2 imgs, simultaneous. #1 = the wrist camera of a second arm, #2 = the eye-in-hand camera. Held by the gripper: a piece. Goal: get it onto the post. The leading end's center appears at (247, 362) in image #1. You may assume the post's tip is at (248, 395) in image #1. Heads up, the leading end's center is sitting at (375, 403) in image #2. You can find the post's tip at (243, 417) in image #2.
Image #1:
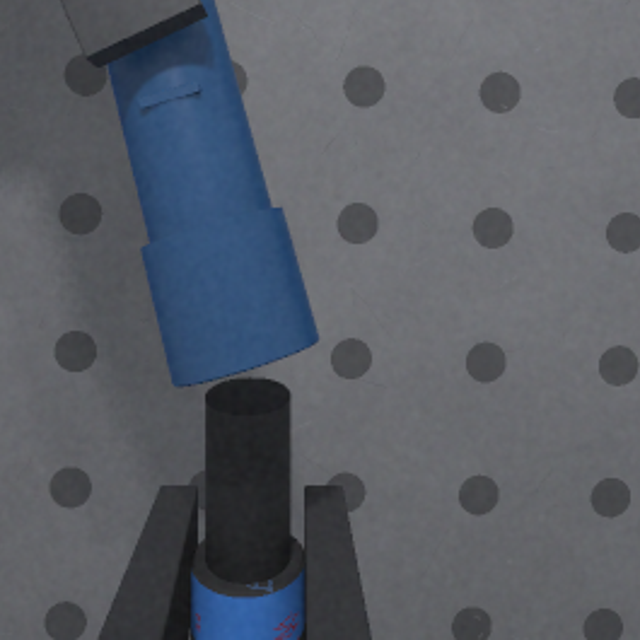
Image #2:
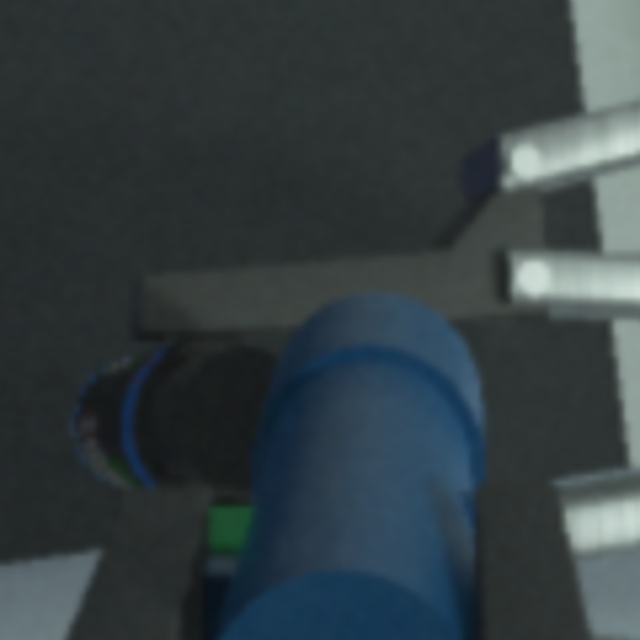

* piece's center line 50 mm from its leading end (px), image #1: (172, 72)
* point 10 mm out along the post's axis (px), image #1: (247, 340)
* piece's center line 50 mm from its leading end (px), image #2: (355, 582)
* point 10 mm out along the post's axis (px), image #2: (257, 417)
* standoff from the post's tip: 11 mm
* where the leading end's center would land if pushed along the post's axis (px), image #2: (354, 404)
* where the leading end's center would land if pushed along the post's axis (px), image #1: (247, 432)

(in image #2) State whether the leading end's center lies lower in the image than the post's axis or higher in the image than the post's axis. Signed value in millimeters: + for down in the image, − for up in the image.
-1

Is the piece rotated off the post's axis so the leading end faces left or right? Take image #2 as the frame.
right

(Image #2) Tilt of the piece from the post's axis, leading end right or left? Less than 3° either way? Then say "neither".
right

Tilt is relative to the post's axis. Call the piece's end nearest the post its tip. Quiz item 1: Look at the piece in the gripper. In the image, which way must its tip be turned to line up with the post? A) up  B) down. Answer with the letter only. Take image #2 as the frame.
B

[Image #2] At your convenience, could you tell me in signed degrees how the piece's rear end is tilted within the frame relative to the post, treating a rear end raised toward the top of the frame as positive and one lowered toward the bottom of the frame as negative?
-17°
